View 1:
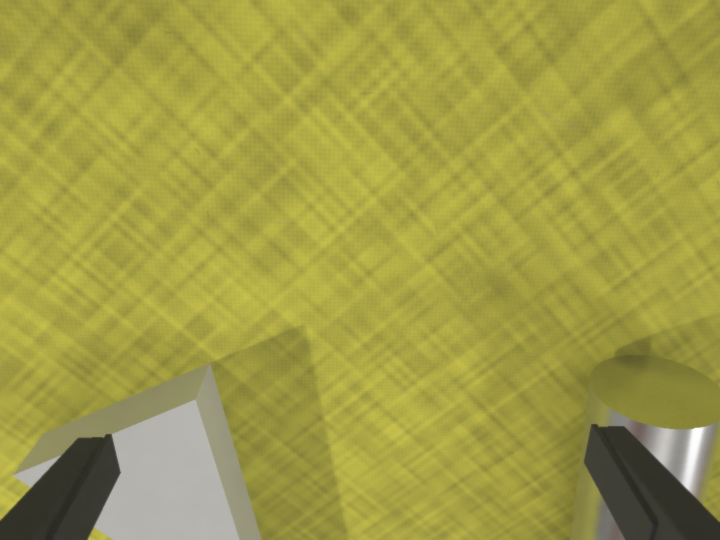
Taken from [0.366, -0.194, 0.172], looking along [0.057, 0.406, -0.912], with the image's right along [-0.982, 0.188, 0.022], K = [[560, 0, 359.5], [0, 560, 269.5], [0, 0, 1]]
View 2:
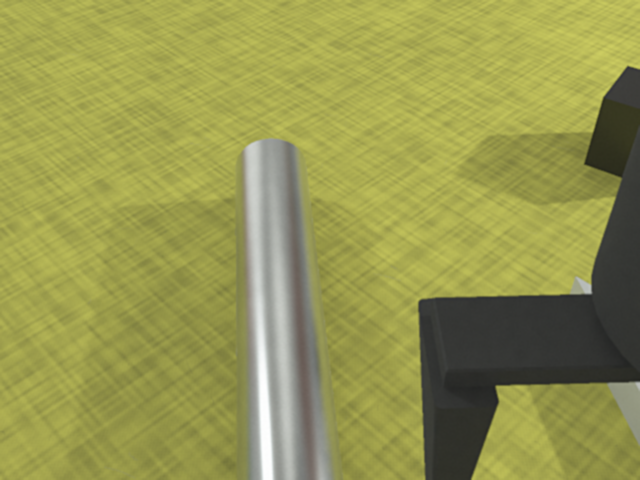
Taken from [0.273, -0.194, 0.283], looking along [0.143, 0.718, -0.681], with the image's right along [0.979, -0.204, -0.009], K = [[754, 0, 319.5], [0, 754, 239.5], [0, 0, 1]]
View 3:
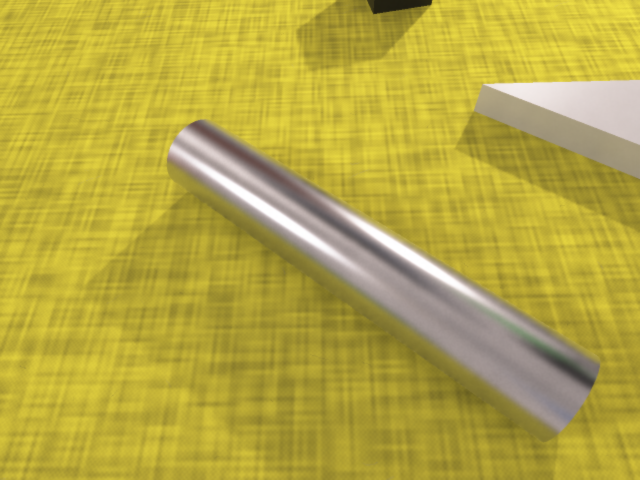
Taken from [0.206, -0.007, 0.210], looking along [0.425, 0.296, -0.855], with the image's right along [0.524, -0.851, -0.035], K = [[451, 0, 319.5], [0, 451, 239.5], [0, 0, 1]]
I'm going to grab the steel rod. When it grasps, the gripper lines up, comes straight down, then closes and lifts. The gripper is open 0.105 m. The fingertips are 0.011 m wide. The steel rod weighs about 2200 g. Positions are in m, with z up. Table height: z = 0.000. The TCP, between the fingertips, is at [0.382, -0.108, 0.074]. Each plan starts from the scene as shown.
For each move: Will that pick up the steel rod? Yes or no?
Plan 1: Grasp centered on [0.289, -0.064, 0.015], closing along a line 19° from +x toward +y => No
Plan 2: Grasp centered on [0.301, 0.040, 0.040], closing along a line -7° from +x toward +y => No
